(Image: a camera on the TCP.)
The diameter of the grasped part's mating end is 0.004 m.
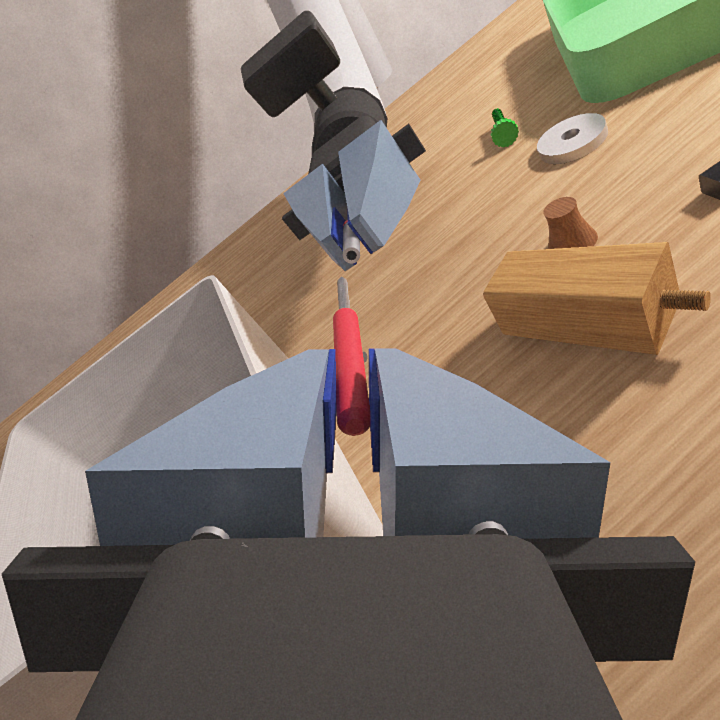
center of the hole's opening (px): (351, 255)
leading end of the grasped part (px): (341, 277)
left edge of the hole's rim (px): (346, 255)
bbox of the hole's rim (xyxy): [346, 250, 356, 260]
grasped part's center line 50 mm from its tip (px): (346, 331)
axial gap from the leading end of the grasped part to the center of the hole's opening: 14.6 mm
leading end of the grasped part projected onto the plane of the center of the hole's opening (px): (342, 261)

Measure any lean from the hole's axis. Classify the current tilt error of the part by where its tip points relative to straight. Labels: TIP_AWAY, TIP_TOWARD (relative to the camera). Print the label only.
TIP_AWAY

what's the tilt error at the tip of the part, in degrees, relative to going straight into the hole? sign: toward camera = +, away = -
-7°

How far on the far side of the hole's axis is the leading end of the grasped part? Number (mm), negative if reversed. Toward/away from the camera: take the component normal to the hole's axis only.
2.7

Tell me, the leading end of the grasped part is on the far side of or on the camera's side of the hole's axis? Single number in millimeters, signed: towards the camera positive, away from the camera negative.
-2.7

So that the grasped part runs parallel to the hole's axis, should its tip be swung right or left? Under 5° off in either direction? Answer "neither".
neither

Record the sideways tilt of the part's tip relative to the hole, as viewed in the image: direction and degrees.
Left, 2°
